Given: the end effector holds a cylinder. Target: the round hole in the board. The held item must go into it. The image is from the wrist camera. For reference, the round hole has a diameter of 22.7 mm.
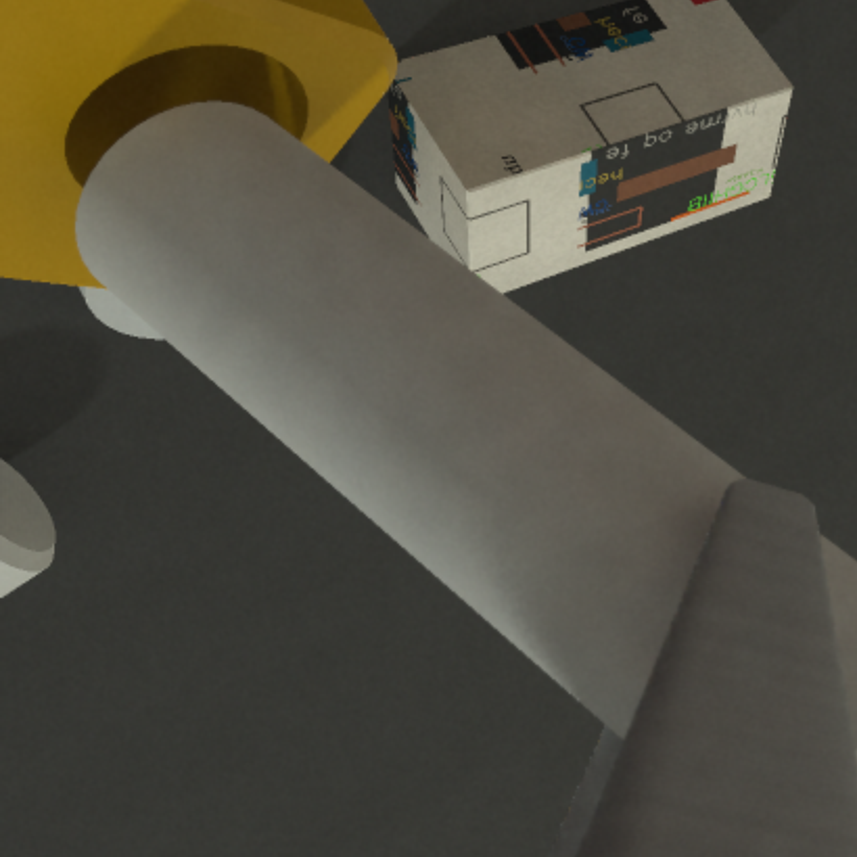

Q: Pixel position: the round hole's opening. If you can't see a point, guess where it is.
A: (192, 132)

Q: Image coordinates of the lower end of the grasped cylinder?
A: (181, 194)

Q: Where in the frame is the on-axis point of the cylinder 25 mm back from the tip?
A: (338, 322)

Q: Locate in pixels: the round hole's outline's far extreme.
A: (228, 198)

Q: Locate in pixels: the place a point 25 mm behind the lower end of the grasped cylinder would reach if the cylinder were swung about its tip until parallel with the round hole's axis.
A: (286, 383)

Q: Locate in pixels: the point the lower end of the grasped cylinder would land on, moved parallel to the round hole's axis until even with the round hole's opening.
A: (162, 160)

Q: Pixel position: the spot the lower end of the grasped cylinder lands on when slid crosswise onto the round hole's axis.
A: (211, 165)

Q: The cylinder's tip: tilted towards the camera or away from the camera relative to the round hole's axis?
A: away

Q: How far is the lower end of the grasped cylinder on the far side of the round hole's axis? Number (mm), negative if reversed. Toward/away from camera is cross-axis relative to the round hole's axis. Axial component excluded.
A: 2.3

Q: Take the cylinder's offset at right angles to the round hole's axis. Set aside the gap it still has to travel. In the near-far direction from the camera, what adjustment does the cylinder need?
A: Move it nearer the camera.

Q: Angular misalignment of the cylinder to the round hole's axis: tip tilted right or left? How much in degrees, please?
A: 15 degrees left

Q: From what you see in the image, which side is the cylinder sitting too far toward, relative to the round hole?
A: The left

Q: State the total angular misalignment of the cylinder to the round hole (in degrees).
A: 18
